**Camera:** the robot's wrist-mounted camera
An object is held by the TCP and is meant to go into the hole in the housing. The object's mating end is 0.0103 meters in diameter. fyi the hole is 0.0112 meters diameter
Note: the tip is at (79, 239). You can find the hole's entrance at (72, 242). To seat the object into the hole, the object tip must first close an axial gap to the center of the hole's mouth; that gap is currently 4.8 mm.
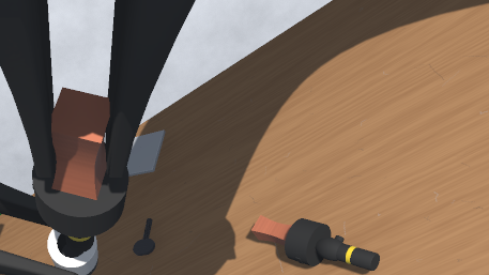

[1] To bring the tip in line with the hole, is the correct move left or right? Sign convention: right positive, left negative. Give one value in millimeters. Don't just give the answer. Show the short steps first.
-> Tip at (79, 239), hole at (72, 242)
Gap along the axis ≈ 4.8 mm
Pushed straight in, it lands at (80, 243)
Its miss has a component of 8.2 px right
Scale that way ≈ 2.71 px/mm
Offset = 8.2 / 2.71 = 3.0 mm
Answer: -3.0
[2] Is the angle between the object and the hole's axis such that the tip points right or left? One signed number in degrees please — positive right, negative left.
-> -5
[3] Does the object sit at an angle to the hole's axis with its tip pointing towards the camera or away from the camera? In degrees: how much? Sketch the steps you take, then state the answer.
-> If it were straight, the object would be seen about 16° from end-on
It's seen about 22° from end-on
Its back end leans 22 - 16 = 6° away from the camera, so its tip points towards the camera
Answer: Towards, 6 degrees
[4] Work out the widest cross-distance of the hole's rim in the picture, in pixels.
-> 30 px
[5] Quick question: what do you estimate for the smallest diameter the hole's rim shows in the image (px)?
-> 29 px
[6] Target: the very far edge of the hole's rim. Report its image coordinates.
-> (68, 228)
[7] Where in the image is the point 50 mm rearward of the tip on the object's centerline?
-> (80, 169)
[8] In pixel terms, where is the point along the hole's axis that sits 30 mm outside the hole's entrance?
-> (65, 217)
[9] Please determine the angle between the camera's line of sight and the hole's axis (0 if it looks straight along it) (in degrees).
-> 16 degrees
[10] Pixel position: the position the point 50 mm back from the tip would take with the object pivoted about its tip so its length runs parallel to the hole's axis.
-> (69, 188)
